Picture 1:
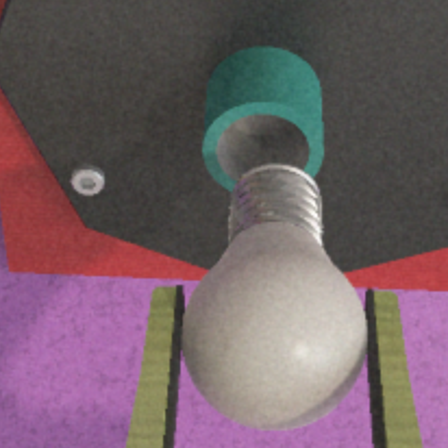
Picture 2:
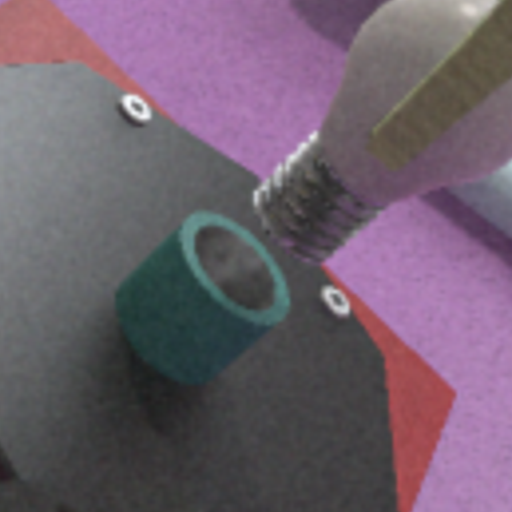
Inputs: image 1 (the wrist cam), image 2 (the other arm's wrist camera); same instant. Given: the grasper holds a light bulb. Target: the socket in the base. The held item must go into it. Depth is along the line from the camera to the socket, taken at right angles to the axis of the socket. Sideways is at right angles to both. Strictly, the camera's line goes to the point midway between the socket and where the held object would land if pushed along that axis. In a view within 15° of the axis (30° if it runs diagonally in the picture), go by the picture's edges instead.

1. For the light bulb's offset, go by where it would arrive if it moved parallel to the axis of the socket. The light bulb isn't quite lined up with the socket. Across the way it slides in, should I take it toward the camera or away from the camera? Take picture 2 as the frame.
toward
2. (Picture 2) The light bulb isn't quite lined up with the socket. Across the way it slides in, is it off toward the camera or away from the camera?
away
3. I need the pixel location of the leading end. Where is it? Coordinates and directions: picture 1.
(276, 196)
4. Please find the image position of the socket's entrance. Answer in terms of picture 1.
(263, 152)
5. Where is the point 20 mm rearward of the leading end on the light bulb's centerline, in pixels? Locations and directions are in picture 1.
(274, 304)
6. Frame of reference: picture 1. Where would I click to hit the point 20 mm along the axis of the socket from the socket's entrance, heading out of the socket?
(261, 252)
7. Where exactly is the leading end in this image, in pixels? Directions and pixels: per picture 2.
(290, 225)
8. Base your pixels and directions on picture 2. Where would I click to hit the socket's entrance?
(235, 267)
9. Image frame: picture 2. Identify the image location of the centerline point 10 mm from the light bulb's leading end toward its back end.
(347, 173)
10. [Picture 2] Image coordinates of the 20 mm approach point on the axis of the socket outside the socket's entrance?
(349, 163)
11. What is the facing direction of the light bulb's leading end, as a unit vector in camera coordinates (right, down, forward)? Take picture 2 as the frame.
[-0.56, 0.61, 0.56]
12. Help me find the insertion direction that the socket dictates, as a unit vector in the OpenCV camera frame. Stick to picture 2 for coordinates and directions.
[-0.57, 0.61, 0.55]
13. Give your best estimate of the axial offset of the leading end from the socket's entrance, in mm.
8.1
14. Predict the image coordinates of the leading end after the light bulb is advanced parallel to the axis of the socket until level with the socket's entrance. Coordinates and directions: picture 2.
(245, 266)
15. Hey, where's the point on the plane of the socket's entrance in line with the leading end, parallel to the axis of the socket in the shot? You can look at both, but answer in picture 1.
(276, 158)
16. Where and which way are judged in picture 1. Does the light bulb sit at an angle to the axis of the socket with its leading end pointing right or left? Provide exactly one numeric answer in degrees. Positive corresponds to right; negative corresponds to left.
0
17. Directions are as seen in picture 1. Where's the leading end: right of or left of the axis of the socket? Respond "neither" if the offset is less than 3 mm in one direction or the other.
neither
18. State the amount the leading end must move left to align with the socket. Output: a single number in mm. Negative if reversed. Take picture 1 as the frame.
1.8
